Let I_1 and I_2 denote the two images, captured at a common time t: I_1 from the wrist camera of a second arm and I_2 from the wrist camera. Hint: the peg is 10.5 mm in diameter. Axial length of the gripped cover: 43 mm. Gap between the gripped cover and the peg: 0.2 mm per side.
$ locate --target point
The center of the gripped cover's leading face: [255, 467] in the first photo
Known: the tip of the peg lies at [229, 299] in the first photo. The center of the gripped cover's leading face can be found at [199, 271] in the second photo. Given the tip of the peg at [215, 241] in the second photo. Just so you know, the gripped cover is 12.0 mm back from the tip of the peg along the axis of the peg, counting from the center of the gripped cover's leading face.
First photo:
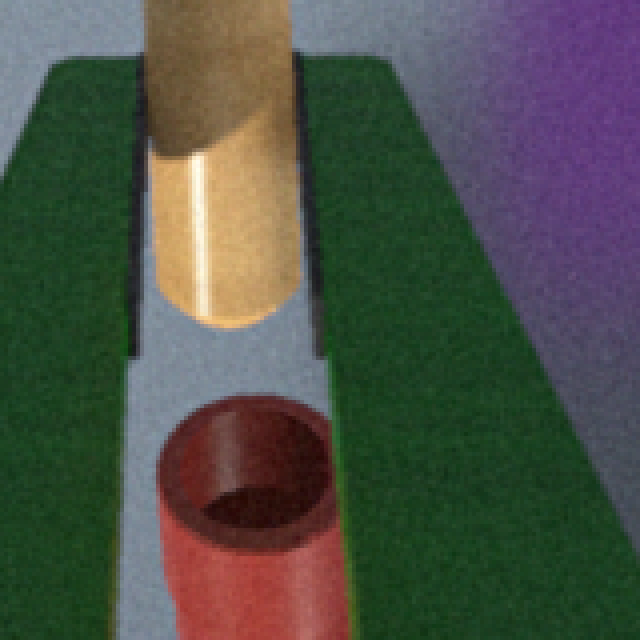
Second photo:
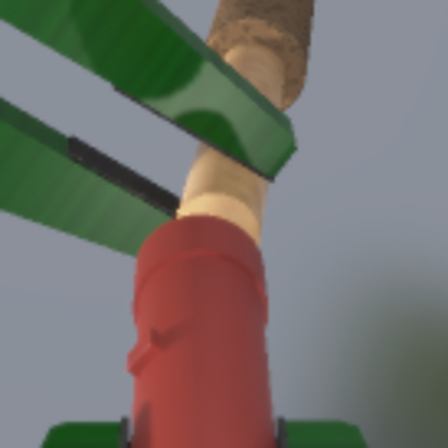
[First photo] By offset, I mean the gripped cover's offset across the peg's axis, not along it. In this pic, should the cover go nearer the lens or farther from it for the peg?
Farther
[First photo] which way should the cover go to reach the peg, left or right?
left
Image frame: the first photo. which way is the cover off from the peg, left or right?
right
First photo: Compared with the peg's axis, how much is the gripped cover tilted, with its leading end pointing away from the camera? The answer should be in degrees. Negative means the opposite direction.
-7
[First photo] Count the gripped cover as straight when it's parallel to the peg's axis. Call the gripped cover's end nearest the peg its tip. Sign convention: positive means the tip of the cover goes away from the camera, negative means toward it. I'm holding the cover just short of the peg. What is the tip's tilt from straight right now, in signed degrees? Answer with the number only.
-7
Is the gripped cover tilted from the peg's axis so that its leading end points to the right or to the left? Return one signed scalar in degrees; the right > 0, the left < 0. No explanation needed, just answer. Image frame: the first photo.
-1
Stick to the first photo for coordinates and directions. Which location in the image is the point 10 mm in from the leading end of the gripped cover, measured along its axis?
[262, 578]
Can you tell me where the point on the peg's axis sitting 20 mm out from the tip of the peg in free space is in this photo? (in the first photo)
[240, 552]
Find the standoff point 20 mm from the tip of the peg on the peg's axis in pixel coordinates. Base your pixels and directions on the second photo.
[197, 323]
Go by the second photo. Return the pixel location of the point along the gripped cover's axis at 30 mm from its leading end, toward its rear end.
[203, 437]
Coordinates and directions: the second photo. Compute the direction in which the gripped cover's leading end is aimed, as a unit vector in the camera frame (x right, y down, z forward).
[0.06, -0.30, 0.95]
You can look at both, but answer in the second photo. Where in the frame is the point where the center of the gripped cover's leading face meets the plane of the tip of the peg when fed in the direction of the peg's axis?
[210, 225]
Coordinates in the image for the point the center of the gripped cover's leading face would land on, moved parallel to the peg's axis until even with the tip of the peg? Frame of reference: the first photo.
[248, 313]
